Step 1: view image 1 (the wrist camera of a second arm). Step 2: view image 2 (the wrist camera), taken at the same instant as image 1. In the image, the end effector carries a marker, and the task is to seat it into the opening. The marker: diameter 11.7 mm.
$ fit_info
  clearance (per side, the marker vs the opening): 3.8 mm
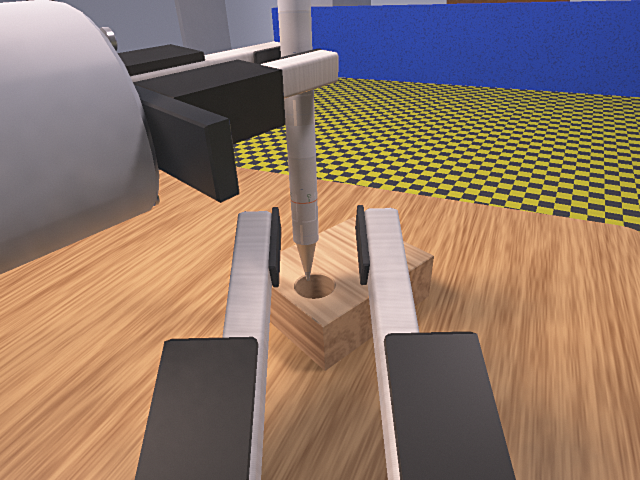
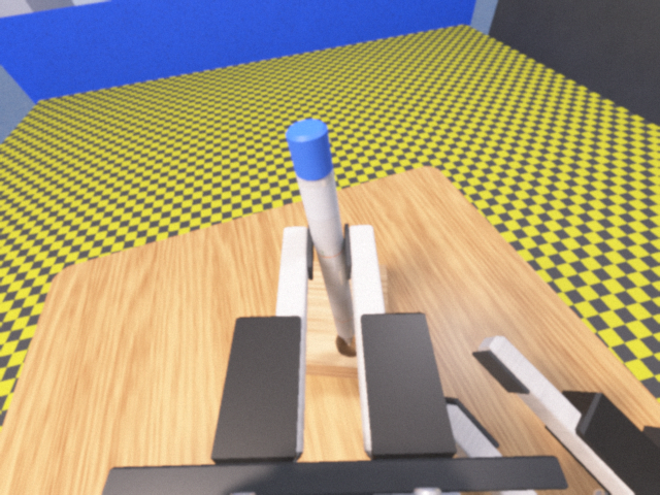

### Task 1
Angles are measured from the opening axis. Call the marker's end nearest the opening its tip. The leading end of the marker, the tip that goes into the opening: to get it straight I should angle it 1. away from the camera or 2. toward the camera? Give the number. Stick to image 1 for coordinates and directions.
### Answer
1
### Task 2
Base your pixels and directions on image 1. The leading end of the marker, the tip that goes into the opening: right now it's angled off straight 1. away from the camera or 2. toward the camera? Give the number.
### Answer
2
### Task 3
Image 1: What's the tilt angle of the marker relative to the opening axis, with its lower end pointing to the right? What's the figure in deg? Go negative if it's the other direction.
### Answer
-1
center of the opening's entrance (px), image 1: (314, 285)
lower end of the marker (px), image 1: (308, 280)
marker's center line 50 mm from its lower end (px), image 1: (303, 179)
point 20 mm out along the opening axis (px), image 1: (312, 250)
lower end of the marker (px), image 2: (349, 344)
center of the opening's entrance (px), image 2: (350, 341)
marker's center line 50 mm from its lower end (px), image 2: (341, 303)
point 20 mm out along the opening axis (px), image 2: (349, 329)
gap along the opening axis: 5.0 mm
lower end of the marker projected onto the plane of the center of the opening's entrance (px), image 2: (349, 347)
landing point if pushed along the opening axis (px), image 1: (308, 288)
